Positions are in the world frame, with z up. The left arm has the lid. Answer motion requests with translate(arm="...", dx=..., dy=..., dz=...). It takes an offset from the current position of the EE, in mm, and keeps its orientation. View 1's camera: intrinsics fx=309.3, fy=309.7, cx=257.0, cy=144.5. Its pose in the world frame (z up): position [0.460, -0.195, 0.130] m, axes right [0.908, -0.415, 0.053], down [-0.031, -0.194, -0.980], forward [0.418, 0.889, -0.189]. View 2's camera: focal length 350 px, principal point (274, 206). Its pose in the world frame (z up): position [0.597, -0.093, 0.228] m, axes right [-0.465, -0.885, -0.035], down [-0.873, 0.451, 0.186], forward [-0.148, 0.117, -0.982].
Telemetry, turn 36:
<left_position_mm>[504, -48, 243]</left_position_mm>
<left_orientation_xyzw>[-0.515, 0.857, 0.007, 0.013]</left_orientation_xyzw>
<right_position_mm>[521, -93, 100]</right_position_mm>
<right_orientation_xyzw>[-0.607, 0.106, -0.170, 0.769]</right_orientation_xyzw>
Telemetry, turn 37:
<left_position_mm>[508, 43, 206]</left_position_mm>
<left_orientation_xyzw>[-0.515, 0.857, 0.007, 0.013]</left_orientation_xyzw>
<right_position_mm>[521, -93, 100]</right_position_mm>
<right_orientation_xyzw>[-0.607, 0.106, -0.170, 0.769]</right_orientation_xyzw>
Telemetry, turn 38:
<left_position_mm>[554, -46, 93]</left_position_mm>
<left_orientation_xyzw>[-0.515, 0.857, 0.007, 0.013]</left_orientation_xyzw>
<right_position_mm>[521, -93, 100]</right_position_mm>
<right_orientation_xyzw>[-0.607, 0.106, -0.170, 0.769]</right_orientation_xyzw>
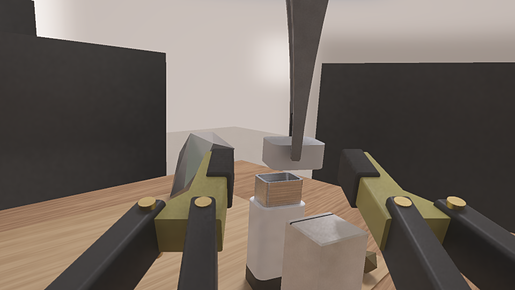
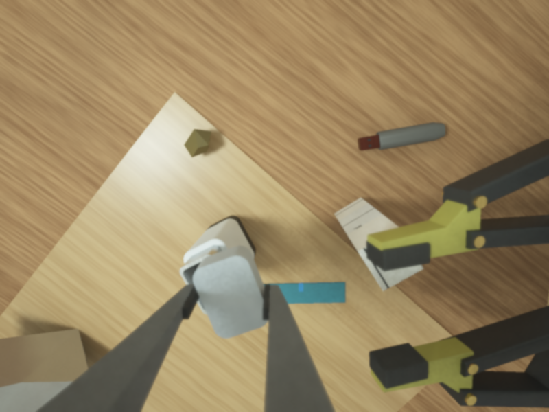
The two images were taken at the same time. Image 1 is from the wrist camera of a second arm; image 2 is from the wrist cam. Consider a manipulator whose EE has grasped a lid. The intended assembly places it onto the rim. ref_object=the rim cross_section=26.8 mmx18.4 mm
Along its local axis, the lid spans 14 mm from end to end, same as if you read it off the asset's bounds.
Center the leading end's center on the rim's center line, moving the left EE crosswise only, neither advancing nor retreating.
translate(arm="left", dx=1, dy=16, dz=0)
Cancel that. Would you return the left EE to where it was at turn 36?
translate(arm="left", dx=-50, dy=-2, dz=150)
